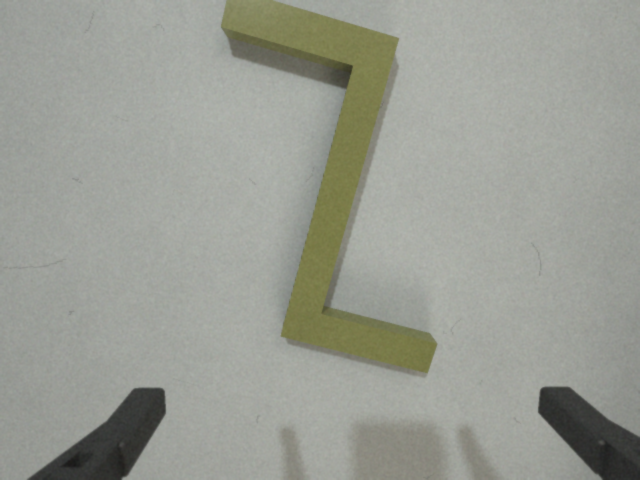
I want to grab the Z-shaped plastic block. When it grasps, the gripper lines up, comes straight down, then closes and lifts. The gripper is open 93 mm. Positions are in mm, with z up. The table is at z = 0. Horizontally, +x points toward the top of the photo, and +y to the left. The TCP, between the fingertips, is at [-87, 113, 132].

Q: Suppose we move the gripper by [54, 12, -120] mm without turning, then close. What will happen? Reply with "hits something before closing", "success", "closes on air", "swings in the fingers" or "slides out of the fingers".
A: success

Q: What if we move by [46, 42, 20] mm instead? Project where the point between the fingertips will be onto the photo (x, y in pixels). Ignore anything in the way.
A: [133, 228]

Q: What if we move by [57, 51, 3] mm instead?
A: [124, 167]

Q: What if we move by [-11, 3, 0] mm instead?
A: [340, 439]

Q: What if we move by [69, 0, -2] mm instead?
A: [356, 116]

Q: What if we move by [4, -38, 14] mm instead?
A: [535, 416]

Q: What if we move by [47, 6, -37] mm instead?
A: [325, 200]

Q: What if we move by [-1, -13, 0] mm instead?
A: [406, 403]
